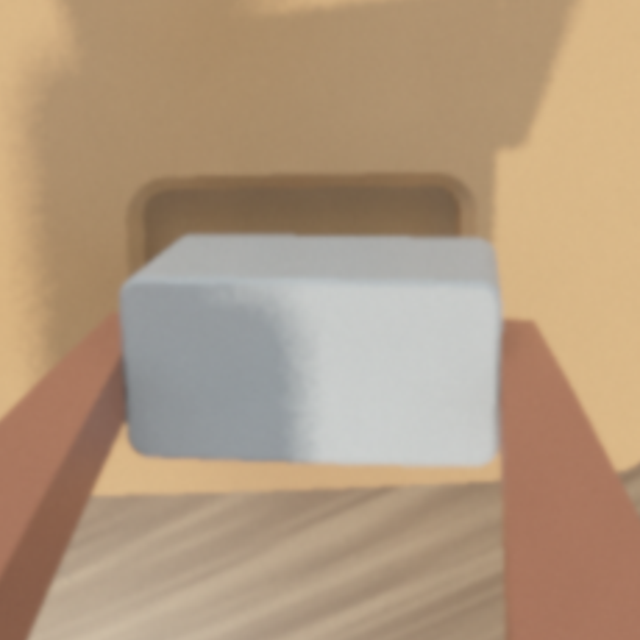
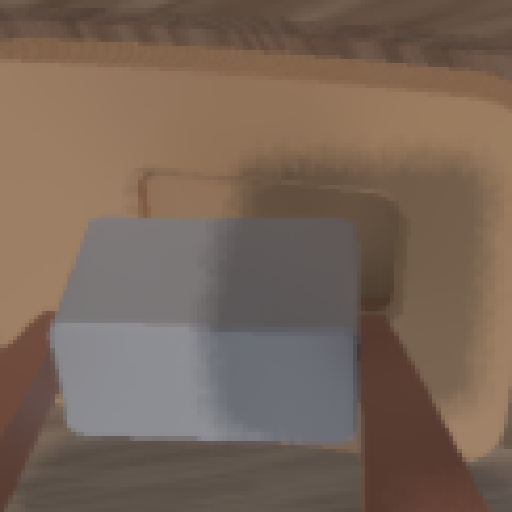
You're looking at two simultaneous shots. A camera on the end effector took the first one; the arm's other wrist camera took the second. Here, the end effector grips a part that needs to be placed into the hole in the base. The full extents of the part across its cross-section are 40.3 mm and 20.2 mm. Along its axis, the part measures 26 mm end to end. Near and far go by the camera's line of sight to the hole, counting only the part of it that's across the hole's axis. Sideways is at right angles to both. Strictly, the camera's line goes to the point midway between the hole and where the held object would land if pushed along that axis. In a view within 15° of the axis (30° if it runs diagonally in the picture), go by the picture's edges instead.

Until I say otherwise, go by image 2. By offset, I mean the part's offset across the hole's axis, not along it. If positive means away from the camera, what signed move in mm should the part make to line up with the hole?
+1.6 mm
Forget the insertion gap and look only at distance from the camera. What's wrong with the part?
Too close to the camera.
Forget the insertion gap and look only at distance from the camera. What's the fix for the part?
Move it away from the camera.
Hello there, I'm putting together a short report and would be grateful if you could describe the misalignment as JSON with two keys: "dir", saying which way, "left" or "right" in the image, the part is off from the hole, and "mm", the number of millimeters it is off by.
{"dir": "left", "mm": 4.0}
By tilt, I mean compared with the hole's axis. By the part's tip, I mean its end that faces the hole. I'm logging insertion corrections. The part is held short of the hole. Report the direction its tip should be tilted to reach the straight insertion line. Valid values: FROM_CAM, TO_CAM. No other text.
TO_CAM
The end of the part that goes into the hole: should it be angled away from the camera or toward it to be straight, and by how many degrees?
Toward the camera, 5°
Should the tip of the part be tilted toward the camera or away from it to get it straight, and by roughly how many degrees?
Toward the camera, 5°
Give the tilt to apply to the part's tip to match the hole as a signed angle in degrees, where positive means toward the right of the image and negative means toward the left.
+10°
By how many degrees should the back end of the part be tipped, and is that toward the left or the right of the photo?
10°, toward the left.
